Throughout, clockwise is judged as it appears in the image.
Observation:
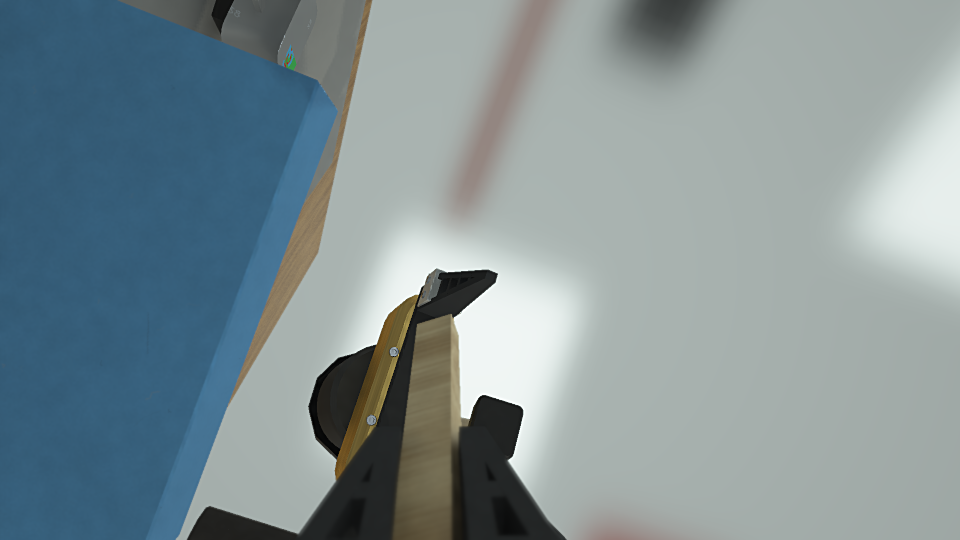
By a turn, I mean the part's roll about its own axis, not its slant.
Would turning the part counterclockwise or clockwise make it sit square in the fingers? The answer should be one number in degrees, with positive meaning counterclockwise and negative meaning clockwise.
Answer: -20
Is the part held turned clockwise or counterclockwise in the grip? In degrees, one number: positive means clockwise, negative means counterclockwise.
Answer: -20
